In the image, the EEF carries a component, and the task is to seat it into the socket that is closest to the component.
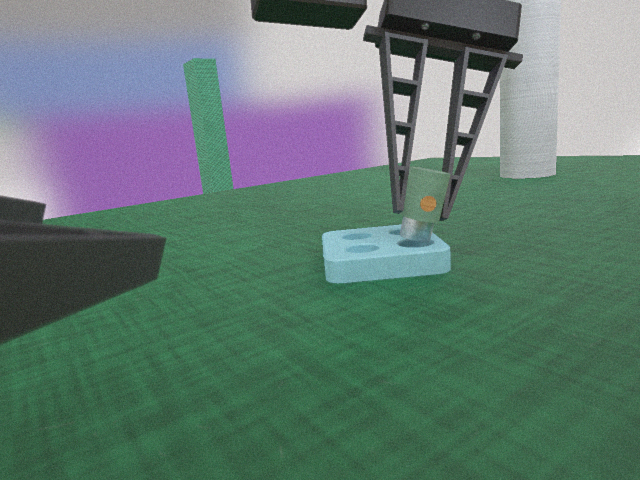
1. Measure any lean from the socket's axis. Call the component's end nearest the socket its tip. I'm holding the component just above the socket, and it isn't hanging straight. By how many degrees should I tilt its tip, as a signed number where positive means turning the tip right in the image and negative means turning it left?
15°
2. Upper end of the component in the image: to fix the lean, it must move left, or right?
left
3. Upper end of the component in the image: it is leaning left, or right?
right
